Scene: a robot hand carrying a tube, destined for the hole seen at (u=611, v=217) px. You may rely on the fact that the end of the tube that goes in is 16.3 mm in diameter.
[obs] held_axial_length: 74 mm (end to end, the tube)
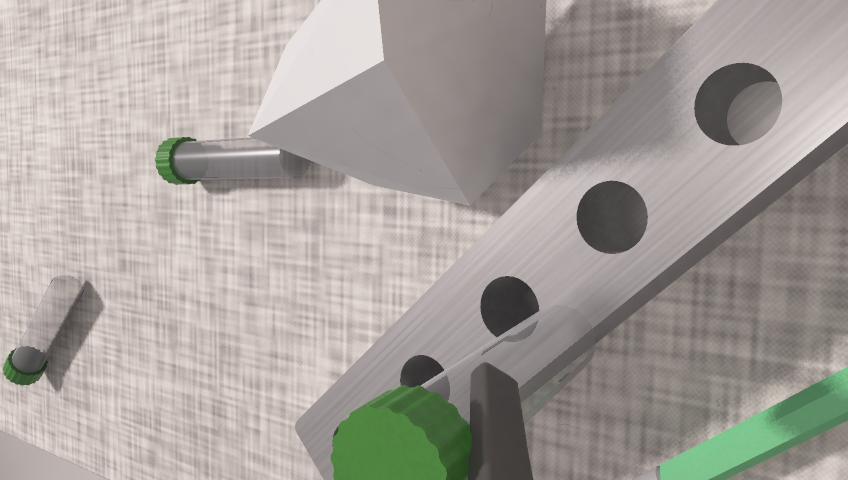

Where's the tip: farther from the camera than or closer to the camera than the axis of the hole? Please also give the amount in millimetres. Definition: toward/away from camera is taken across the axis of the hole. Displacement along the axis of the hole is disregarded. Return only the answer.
15.4 mm farther
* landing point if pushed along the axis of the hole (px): (582, 329)
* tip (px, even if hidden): (562, 338)
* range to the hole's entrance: 17.3 cm
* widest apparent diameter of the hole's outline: 73 px
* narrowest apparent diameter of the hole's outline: 71 px
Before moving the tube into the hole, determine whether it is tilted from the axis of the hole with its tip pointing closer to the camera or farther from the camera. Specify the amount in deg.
3° farther
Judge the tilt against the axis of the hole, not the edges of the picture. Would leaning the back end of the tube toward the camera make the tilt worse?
Yes
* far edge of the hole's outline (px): (578, 228)
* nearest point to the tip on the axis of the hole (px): (592, 219)
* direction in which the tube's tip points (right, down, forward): [0.51, -0.15, 0.85]
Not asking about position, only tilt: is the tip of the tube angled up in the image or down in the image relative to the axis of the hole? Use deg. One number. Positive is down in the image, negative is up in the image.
-6
